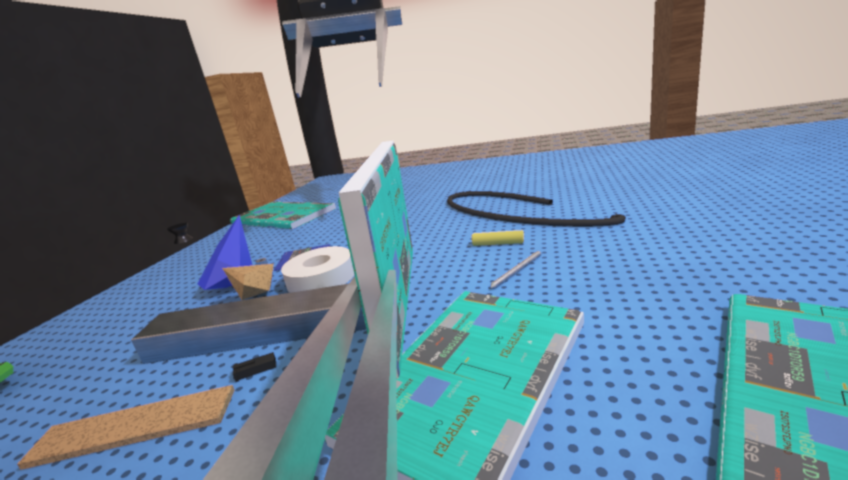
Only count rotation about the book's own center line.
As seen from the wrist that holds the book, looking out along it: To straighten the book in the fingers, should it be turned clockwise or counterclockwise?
Clockwise
